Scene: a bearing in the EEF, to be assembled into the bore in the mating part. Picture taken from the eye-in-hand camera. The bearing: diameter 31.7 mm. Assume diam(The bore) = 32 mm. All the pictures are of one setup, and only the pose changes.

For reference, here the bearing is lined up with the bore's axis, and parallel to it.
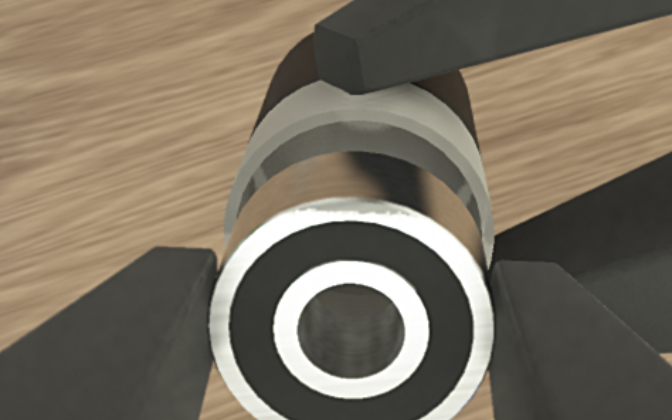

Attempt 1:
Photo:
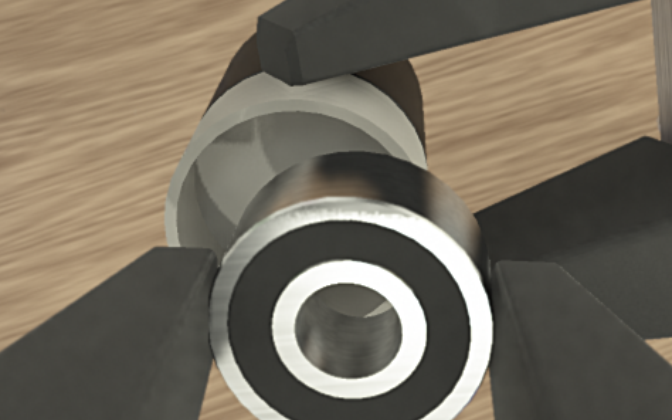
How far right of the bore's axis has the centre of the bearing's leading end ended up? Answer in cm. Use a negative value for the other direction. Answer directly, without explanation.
0.85
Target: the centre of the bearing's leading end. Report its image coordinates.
(359, 272)
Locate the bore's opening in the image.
(297, 225)
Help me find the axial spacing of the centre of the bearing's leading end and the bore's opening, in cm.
1.17 cm

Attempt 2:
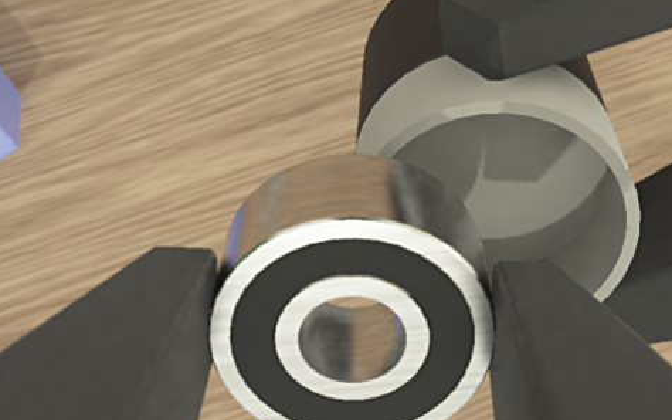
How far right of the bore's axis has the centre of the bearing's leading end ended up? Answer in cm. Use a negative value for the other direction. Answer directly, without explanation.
-1.71
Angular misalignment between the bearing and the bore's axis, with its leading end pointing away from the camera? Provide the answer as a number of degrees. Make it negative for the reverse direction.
0
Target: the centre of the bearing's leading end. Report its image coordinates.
(353, 267)
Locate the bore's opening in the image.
(493, 229)
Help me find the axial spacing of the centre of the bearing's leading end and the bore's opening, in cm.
0.31 cm
